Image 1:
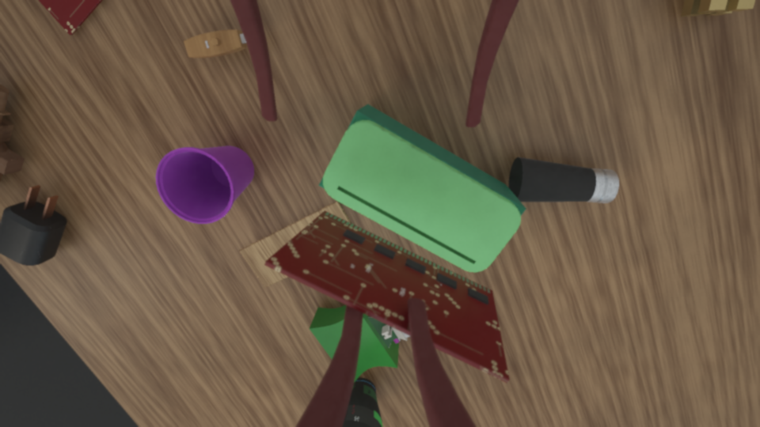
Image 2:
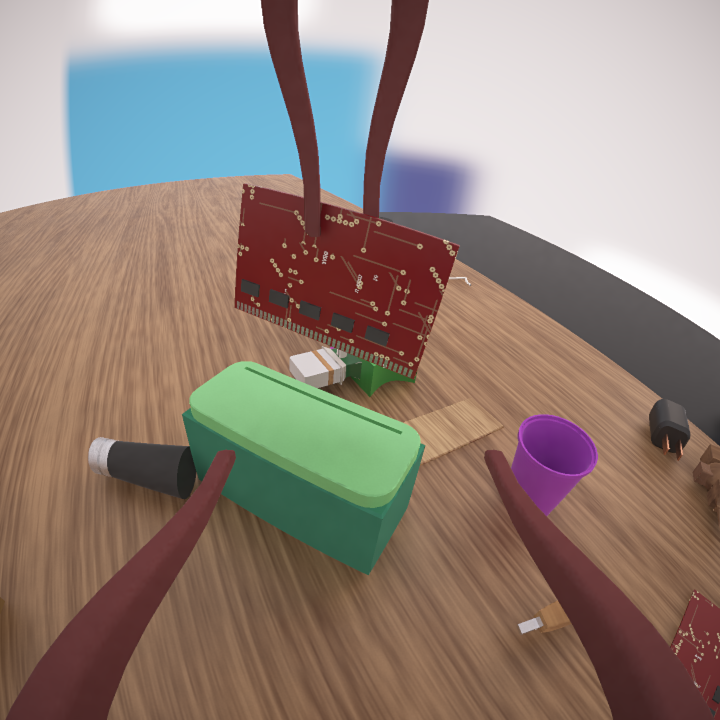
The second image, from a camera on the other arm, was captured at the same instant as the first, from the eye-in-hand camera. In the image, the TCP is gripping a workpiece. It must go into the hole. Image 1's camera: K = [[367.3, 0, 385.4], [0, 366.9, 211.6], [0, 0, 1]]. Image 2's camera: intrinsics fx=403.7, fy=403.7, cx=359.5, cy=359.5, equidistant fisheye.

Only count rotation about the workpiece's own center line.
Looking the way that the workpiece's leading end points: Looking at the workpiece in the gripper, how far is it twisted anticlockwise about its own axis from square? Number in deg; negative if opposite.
-23
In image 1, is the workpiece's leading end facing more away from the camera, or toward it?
away
